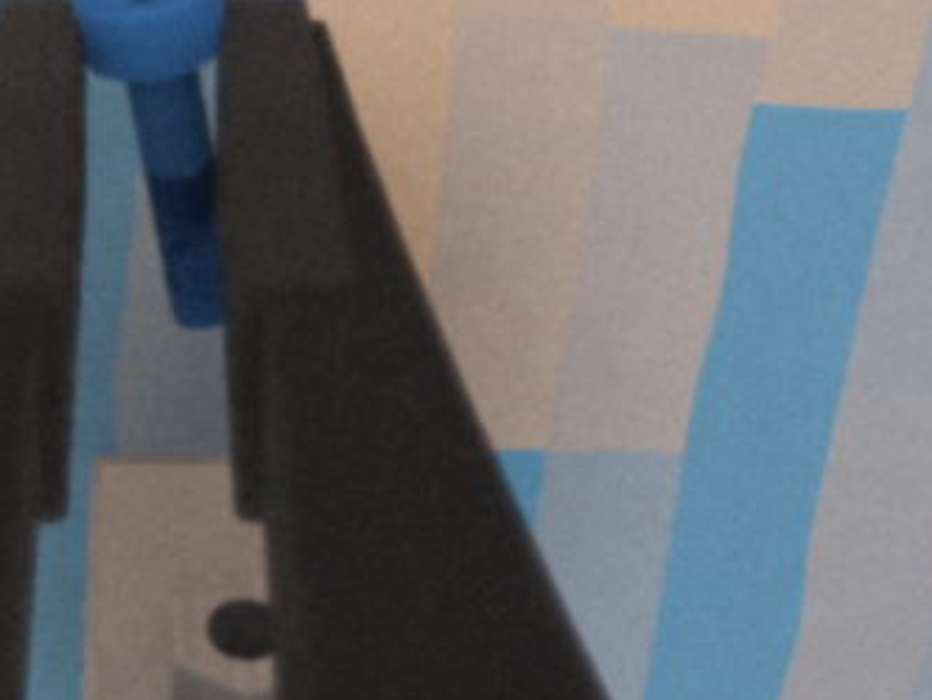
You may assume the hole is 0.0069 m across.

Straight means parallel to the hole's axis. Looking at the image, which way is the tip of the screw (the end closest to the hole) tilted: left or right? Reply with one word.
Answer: right

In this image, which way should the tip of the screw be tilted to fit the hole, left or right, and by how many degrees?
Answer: Left, 10 degrees

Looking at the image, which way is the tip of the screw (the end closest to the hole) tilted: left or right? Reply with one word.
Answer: right

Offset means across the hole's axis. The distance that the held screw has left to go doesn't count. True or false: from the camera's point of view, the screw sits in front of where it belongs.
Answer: False

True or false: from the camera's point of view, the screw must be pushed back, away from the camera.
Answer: False

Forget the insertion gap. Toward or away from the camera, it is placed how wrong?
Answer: Too far away from the camera

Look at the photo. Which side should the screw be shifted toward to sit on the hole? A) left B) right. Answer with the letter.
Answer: B
